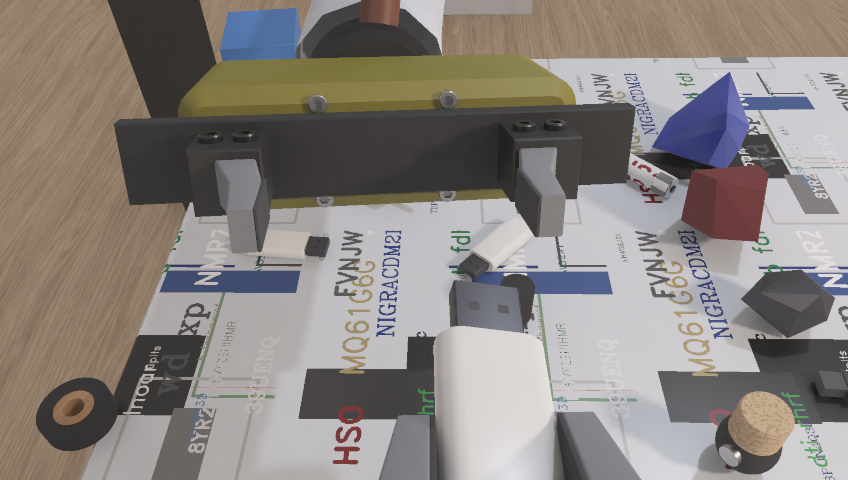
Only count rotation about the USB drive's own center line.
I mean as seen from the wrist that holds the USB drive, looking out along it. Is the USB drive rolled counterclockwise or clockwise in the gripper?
clockwise
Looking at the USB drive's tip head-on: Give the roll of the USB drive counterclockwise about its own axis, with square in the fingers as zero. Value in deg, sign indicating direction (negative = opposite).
12
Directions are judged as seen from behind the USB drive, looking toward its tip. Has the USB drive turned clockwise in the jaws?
yes
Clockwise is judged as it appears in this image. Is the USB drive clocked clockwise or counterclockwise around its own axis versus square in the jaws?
clockwise
